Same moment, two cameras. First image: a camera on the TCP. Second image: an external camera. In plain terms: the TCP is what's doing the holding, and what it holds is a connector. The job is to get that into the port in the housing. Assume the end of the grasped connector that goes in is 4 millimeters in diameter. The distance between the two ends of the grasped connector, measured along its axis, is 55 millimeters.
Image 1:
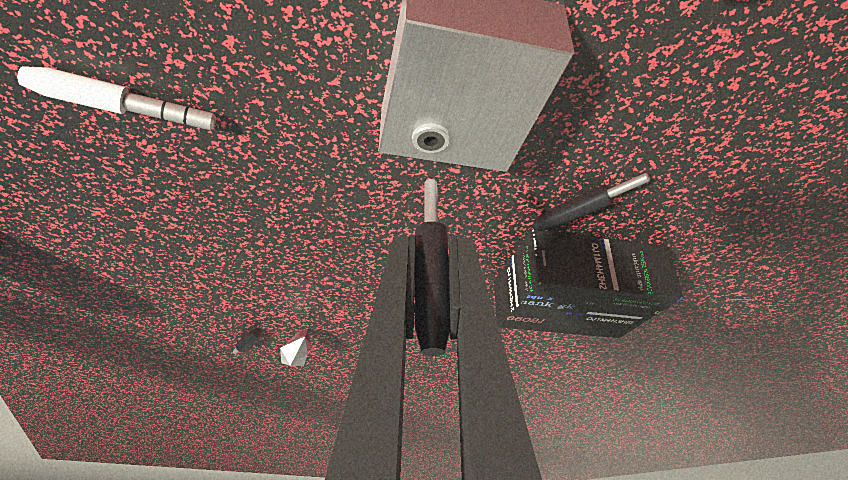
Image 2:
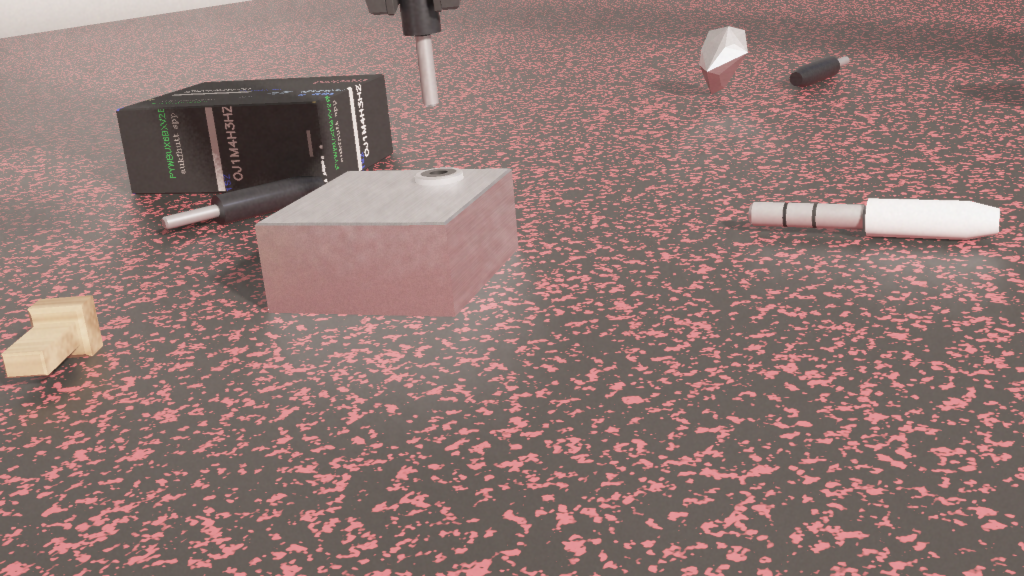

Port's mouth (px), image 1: (430, 141)
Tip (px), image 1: (430, 181)
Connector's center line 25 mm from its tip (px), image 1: (431, 250)
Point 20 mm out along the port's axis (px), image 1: (430, 189)
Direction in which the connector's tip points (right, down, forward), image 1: [0.00, -0.86, 0.51]
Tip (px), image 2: (431, 105)
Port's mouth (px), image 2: (438, 172)
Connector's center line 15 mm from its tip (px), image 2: (423, 45)
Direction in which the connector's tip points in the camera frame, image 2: [0.10, 0.94, 0.32]
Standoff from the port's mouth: 17 mm
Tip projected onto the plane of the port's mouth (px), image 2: (438, 173)
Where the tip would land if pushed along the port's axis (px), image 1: (430, 139)
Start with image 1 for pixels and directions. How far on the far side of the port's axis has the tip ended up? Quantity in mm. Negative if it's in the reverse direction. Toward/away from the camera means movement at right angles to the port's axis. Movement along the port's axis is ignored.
-1
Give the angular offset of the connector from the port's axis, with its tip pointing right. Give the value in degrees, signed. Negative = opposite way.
-1
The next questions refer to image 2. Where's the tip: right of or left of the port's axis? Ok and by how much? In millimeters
0 mm
